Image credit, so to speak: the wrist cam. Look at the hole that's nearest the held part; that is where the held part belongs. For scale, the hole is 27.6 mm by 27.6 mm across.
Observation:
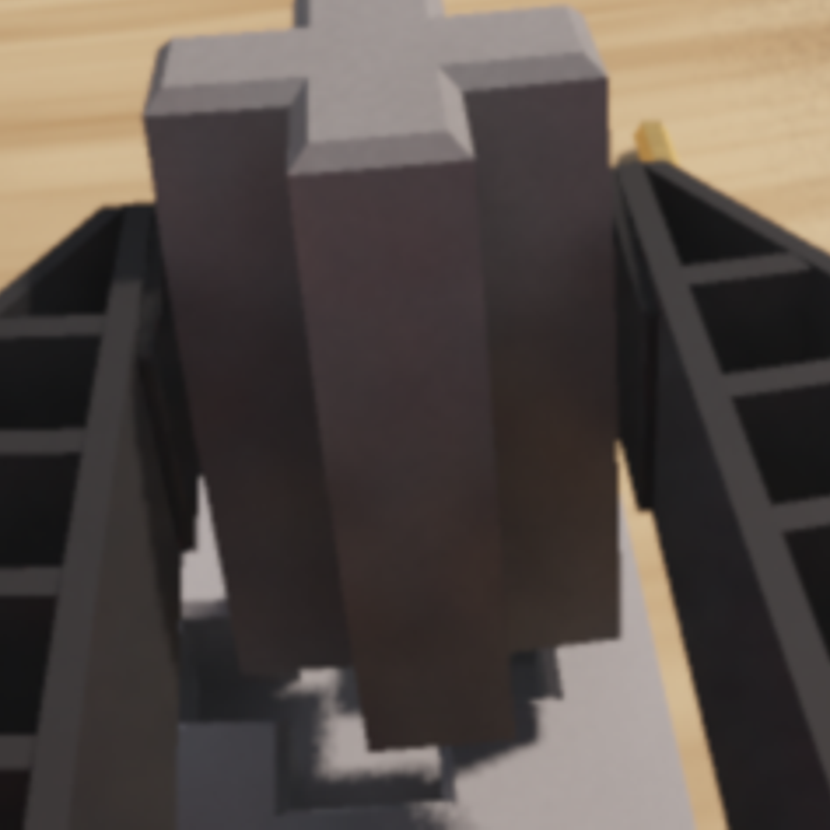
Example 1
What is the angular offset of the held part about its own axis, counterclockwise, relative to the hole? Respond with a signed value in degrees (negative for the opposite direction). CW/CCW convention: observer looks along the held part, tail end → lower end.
1
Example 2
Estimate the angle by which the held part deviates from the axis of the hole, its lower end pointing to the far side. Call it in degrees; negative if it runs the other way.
-7
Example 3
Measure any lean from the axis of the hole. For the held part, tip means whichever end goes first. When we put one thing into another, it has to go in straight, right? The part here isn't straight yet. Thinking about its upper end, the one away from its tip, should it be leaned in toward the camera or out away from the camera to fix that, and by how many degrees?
In toward the camera, 7 degrees.
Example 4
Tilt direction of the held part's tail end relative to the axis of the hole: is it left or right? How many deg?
0 degrees
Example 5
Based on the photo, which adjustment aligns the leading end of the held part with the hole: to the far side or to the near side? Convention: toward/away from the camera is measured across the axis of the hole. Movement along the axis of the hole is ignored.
far side
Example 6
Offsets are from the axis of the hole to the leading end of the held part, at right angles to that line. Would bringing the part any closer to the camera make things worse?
Yes
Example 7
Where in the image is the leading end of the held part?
(428, 626)
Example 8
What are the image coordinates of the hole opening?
(358, 653)
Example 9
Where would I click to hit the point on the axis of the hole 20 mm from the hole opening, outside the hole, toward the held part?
(332, 474)
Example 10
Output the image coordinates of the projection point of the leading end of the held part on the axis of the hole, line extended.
(351, 610)
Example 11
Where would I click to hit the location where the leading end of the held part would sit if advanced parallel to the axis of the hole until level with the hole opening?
(432, 669)
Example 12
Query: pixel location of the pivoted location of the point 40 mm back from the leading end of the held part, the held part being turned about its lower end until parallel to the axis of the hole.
(387, 189)
